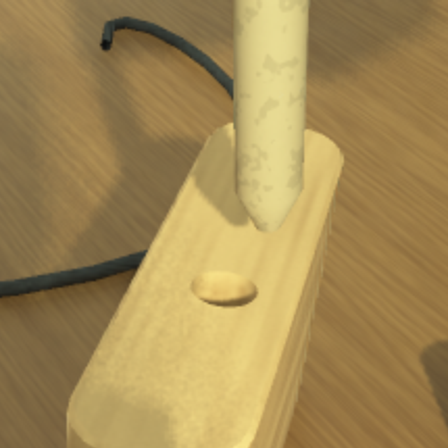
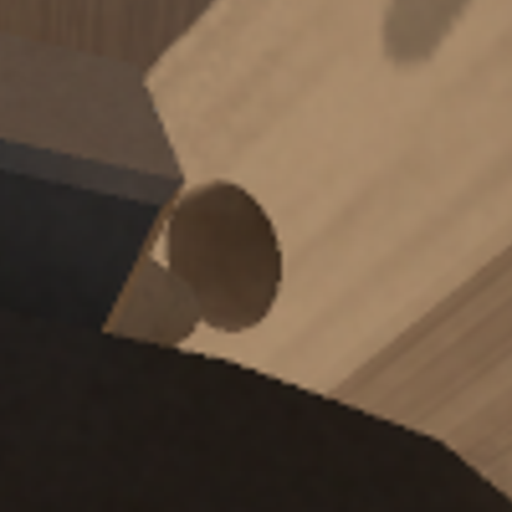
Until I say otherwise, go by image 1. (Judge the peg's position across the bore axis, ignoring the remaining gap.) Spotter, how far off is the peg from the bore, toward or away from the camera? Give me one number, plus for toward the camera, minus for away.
-2.3 mm

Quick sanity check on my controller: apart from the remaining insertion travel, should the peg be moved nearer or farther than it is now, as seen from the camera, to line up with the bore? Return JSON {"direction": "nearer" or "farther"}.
{"direction": "nearer"}

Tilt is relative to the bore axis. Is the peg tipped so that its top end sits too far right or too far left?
left

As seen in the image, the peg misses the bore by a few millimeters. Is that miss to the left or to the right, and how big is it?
To the right, 4.7 mm
